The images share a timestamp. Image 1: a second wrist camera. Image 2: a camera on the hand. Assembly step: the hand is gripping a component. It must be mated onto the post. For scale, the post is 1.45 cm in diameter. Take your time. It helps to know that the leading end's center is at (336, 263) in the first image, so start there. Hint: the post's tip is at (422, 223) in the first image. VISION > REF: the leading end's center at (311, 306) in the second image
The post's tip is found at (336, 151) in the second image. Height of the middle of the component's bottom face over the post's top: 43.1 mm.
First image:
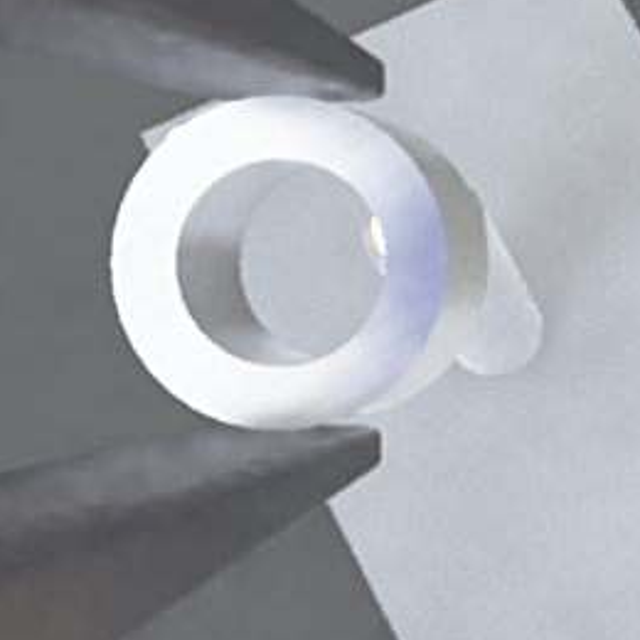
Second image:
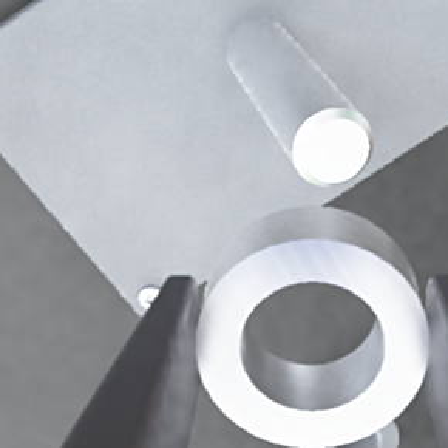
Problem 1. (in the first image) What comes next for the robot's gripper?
Swing the component's back end 7° right and 15° up in the image, pivoting on its leading end. Move the component 2.3 mm left and 16.7 mm up in the image. Then guide it straight on.
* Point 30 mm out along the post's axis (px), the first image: (363, 138)
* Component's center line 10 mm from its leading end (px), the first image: (289, 262)
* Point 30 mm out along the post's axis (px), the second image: (397, 231)
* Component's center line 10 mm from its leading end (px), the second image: (312, 341)
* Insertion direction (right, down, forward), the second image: [-0.26, -0.50, 0.82]
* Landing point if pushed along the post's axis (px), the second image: (240, 172)
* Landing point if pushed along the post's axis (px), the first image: (429, 359)
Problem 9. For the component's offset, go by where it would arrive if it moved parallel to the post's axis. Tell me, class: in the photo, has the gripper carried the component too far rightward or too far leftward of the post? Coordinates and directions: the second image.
It has carried it too far leftward.
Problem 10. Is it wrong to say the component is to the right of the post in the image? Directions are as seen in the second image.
Yes
